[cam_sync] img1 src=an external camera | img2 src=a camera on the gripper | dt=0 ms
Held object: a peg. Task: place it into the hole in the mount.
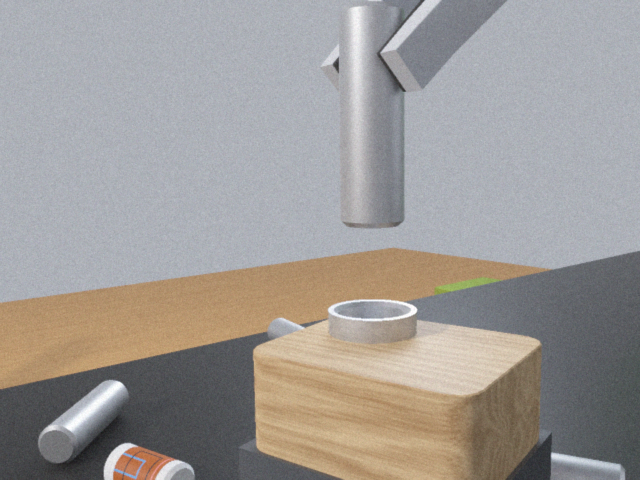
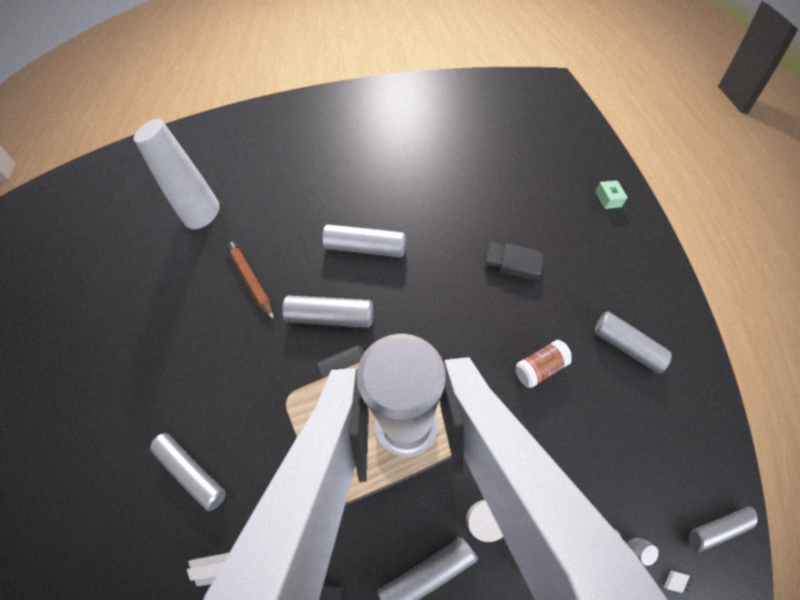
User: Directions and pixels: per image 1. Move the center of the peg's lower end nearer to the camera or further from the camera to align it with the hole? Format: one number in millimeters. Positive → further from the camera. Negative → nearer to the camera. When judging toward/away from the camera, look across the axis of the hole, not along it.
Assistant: -0.5
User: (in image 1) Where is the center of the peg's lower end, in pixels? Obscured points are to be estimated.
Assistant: (372, 225)
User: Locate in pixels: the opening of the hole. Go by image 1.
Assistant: (372, 309)
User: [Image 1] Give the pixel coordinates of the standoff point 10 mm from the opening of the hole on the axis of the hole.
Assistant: (372, 282)
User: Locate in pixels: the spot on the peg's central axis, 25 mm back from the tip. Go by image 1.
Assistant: (372, 156)
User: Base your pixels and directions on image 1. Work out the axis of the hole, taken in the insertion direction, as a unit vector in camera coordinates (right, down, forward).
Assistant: [0.02, 0.99, 0.13]
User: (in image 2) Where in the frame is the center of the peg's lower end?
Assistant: (406, 417)
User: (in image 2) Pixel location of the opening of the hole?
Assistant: (406, 425)
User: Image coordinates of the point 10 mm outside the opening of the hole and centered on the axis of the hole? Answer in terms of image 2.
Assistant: (406, 422)
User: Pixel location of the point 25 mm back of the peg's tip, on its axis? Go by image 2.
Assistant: (404, 407)
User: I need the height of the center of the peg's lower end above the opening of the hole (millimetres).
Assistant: 31.2
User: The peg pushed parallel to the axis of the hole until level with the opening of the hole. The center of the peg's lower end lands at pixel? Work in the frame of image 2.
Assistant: (406, 426)
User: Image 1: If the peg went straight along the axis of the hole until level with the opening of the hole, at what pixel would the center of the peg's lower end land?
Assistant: (373, 309)
